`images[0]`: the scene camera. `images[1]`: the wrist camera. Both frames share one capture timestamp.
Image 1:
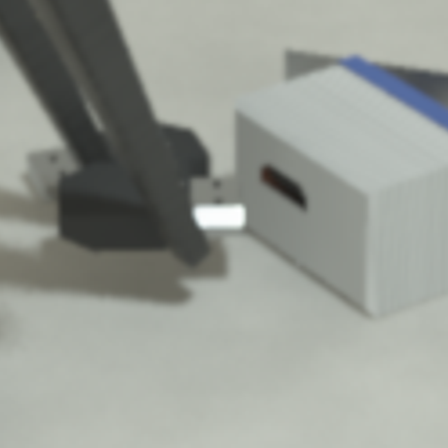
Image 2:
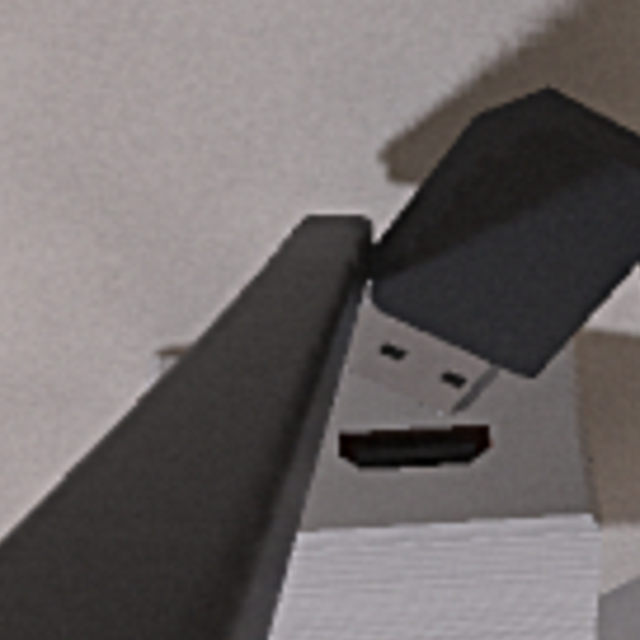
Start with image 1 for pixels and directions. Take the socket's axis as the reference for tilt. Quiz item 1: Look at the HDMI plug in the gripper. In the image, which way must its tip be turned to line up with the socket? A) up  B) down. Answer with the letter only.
A

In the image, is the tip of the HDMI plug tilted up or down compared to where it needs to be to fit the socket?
down

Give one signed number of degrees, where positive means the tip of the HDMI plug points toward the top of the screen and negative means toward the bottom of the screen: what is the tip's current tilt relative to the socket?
-17

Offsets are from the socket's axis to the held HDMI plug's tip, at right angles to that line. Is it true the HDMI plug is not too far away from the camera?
Yes

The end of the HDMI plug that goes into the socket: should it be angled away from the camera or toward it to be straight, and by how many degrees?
Away from the camera, 28°
